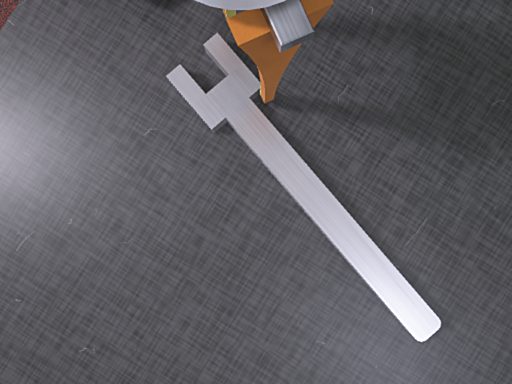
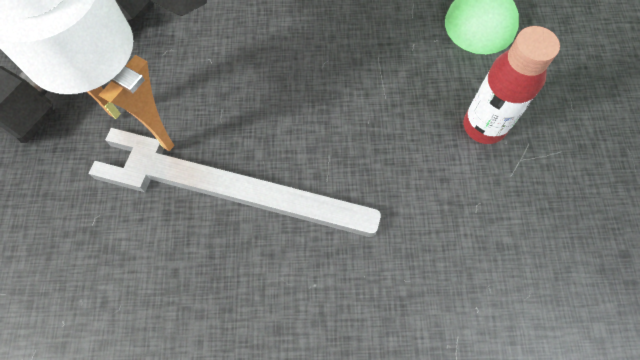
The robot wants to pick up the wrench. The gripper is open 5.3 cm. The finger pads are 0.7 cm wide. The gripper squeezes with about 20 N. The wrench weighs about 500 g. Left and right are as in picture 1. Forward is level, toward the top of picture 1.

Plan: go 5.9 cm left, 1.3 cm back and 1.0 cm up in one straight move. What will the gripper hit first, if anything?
The wrench
